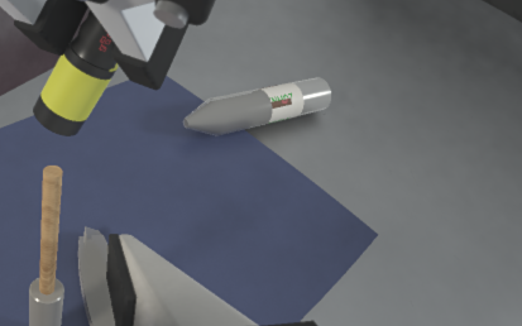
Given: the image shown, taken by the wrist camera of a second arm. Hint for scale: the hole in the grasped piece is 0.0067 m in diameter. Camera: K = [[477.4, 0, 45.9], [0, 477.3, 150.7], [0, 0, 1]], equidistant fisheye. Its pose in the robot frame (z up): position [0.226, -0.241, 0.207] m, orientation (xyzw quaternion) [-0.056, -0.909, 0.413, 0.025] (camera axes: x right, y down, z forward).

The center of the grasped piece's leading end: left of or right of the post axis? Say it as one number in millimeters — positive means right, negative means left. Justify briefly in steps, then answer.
Leading end at (56, 119), post at (52, 171)
Gap along the axis ≈ 22.3 mm
Pushed straight on, it lands at (53, 180)
Its miss has a component of 0.8 px right
Scale that way ≈ 3.19 px/mm
Offset = 0.8 / 3.19 = 0.3 mm
So: 0.3
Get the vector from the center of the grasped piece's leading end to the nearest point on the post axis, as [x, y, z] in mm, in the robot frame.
[-0.5, -4.4, -0.4]
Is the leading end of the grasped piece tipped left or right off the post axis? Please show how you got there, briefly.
Leading end at (56, 119)
20 mm back along its center line: (88, 62)
If it were straight, that would be at (59, 55)
The difference has a component of 30.0 px right
At about 3.82 px/mm, that's 30.0 / 3.82 = 7.9 mm
Its back end leans asin(7.9 / 20) = 23° that way, so its leading end points left
So: Left
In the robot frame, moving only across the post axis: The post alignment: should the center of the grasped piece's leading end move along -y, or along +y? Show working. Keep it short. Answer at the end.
Move right ≈ -0.2 mm, along [-0.99, 0.17, -0.03]
Move farther from the camera ≈ 4.4 mm, along [-0.16, -0.98, -0.08]
y: -0.2 × 0.17 + 4.4 × -0.98 = -4.3 mm
So: -y
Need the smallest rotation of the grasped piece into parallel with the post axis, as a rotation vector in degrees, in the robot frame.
[4, 23, 2]
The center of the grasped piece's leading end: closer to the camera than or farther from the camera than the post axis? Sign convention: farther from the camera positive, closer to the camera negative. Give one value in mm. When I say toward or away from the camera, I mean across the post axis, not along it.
-4.4
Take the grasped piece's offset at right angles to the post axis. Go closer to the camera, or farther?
Farther.
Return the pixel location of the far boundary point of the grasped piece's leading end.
(56, 106)
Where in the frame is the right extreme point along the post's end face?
(62, 171)
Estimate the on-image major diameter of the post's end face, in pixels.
19
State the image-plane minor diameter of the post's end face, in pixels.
12
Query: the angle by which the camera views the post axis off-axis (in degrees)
51
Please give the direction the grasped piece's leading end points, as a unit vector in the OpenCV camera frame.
[-0.42, 0.72, 0.56]
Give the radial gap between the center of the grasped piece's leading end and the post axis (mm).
4.4
